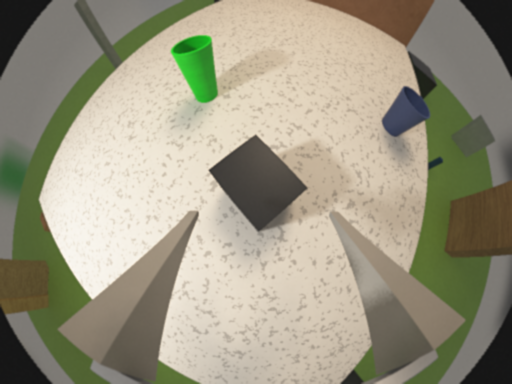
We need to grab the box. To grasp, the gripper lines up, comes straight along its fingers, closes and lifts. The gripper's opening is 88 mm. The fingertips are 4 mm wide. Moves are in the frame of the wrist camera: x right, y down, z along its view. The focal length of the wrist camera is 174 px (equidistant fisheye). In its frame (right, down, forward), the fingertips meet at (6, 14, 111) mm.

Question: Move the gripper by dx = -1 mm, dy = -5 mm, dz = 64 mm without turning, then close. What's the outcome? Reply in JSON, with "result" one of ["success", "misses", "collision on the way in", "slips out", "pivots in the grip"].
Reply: {"result": "slips out"}
